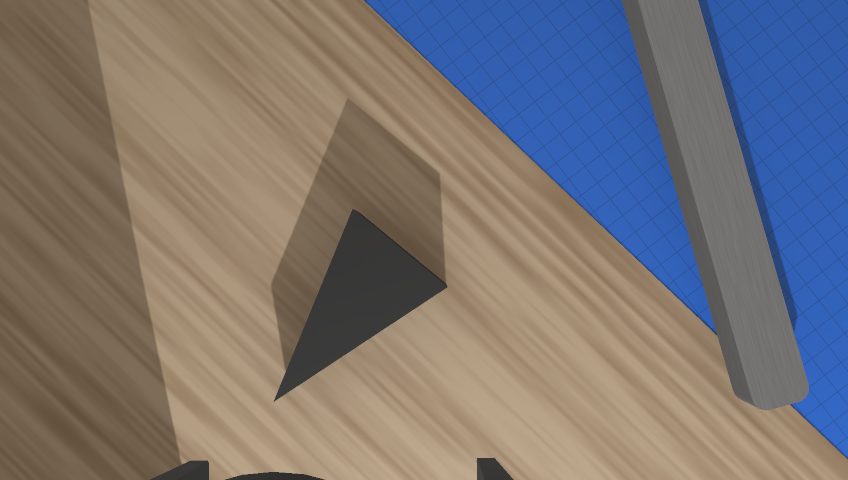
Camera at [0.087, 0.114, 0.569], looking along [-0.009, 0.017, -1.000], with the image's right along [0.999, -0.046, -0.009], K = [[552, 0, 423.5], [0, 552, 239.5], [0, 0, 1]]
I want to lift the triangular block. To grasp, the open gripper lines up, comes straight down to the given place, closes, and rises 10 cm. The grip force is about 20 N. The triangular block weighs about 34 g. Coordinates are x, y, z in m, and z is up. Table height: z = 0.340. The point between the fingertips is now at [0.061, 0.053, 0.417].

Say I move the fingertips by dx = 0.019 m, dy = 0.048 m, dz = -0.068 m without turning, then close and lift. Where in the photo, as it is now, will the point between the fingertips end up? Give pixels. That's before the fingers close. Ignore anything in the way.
[410, 281]

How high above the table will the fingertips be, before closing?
0.010 m

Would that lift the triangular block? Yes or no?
Yes
